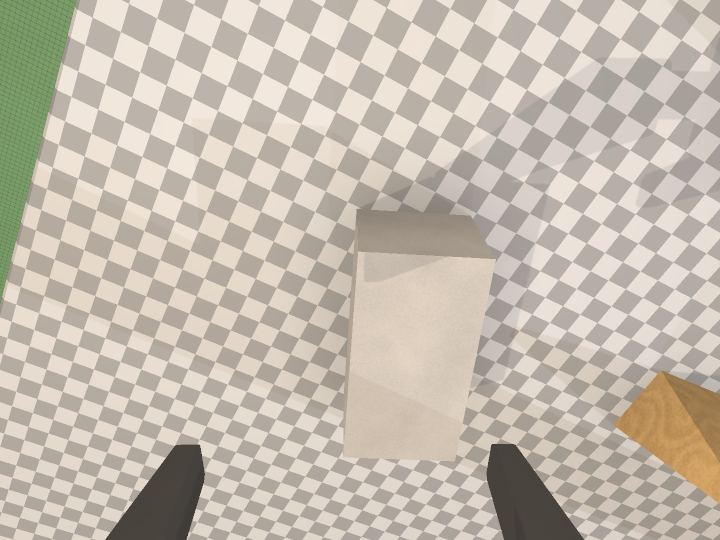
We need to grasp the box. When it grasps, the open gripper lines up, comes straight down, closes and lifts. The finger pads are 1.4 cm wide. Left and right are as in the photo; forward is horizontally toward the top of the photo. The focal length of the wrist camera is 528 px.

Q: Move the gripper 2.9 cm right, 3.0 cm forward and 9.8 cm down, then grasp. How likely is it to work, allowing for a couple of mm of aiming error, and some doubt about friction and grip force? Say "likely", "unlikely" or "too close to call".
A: too close to call

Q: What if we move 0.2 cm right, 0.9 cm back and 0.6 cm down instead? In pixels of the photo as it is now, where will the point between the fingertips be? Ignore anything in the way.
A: [352, 465]

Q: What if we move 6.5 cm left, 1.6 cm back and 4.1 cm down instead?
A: [162, 404]

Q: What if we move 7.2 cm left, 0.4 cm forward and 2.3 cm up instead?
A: [25, 532]

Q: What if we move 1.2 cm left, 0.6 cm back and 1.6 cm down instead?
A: [306, 434]

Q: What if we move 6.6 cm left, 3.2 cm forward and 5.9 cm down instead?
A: [151, 260]

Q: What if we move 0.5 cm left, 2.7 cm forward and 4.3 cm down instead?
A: [329, 293]

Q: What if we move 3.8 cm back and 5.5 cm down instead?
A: [348, 421]
